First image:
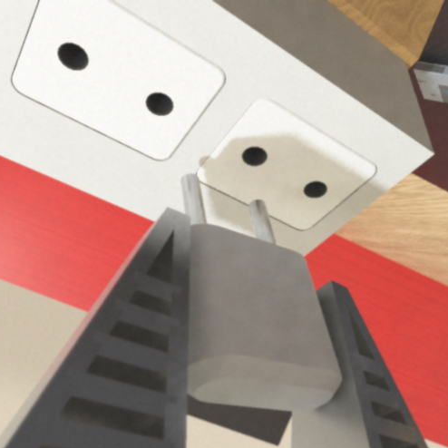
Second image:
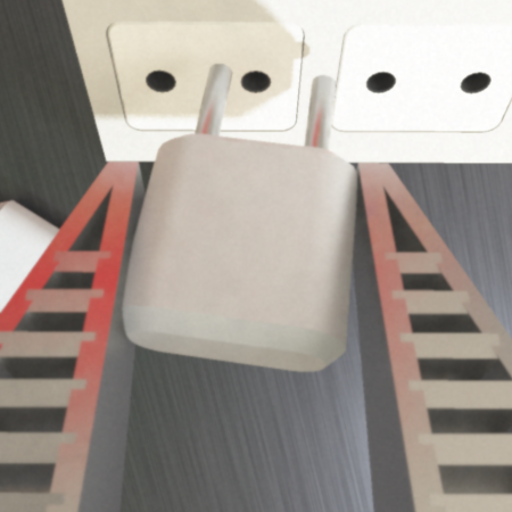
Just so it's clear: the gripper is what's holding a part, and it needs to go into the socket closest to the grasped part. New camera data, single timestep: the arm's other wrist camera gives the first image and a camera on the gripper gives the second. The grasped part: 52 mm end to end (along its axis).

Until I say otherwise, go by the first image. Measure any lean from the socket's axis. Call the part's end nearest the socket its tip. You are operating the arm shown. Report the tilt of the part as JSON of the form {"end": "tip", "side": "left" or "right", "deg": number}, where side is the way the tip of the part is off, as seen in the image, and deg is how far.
{"end": "tip", "side": "left", "deg": 10}

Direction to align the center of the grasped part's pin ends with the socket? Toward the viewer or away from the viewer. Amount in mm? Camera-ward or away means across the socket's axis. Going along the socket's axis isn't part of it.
Away, 0.6 mm

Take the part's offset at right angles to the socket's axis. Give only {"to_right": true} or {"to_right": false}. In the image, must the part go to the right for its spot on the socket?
{"to_right": true}

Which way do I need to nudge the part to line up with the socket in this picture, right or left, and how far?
Right, 14.9 mm

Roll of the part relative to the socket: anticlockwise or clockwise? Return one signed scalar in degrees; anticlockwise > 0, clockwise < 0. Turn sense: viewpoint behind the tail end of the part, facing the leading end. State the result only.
0
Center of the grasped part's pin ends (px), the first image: (224, 192)
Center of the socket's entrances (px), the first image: (286, 173)
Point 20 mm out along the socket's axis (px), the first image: (289, 235)
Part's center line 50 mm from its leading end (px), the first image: (265, 385)
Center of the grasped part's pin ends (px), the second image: (272, 75)
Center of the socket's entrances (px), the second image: (208, 81)
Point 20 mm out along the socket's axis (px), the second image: (203, 158)
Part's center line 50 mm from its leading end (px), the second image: (228, 338)
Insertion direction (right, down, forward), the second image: [0.00, -0.80, 0.60]
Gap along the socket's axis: 6.8 mm
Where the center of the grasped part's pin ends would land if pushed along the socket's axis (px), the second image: (271, 50)
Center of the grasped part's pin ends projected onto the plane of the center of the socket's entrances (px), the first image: (225, 172)
